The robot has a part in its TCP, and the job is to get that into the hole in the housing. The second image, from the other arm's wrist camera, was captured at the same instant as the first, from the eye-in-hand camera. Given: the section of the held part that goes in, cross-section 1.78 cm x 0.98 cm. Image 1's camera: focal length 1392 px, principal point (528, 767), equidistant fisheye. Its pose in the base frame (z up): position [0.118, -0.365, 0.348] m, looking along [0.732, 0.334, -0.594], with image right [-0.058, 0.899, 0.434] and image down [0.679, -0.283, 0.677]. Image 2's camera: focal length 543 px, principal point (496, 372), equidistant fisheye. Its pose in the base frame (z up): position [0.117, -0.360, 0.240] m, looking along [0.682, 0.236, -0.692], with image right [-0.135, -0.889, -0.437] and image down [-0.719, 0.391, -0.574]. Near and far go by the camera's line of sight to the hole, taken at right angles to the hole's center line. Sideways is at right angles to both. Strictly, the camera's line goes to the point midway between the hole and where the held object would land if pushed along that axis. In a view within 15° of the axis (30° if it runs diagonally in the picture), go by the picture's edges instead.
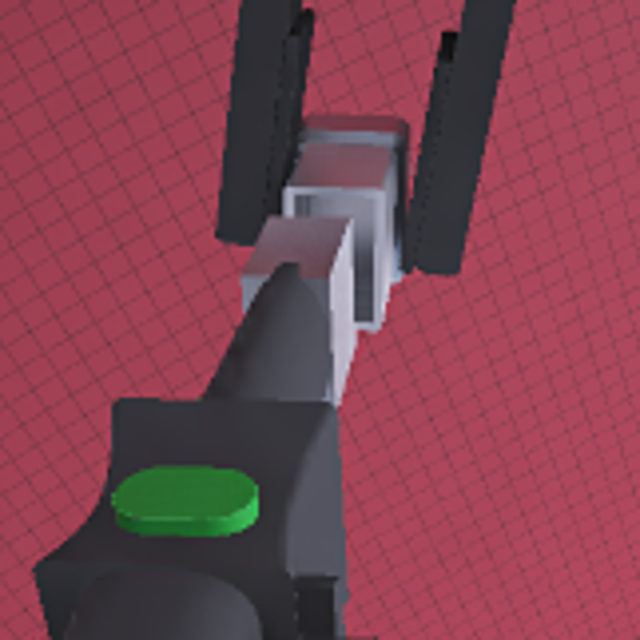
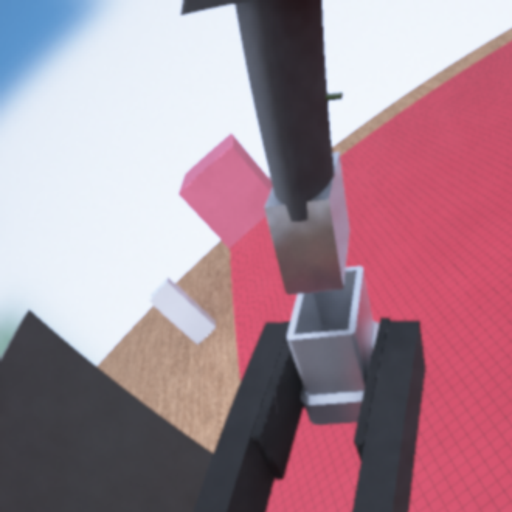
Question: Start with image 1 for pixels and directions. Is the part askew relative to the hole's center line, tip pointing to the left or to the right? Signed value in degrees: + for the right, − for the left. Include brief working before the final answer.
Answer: Tip at (314, 279)
50 mm back along its center line: (227, 524)
If it were straight, that would be at (244, 524)
The difference has a component of 16.6 px to the left
At about 10.62 px/mm, that's 16.6 / 10.62 = 1.6 mm
Its rear end leans asin(1.6 / 50) = 2° that way, so its tip points to the right
Answer: 2
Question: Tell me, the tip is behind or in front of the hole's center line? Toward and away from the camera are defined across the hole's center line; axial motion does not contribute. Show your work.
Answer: Image 1: tip at (314, 279), hole at (334, 260)
Image 2: tip at (320, 263), hole at (326, 300)
Let g be the gap along the axis, d the offset away from image 1's camera, and s the offset to the right in image 1
s ≈ -1.7 mm
In image 1 it looks 2.9 mm out along the axis: 0.46 g + 0.89 d + 0.01 s = 2.9
In image 2 it looks 6.7 mm out along the axis: 0.8 g + 0.52 d + 0.3 s = 6.7
Solving: g = 10.4 mm, d = -2.1 mm
Answer: in front
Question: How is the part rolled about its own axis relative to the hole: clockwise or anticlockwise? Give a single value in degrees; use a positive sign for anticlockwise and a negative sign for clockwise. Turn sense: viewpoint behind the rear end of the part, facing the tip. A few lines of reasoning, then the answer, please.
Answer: Across its tip, its midline runs from (276, 278) to (352, 279)
Matched to the hole, that would run from (276, 277) to (352, 281)
So it's rolled about 3° anticlockwise
Answer: 3
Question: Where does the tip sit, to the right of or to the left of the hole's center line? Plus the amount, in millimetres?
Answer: 1.7 mm left
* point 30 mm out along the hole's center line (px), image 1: (301, 379)
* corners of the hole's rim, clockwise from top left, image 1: (294, 194), (375, 198), (372, 323), (295, 319)
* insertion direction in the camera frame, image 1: [0.01, -0.73, 0.68]
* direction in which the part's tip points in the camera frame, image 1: [0.04, -0.73, 0.68]
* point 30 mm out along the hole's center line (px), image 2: (293, 156)
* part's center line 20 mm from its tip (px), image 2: (301, 159)
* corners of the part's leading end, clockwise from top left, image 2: (300, 240), (348, 235), (343, 289), (288, 295)
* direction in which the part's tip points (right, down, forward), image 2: [-0.03, 0.69, 0.72]
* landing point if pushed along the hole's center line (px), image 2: (331, 307)
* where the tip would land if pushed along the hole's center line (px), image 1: (325, 243)
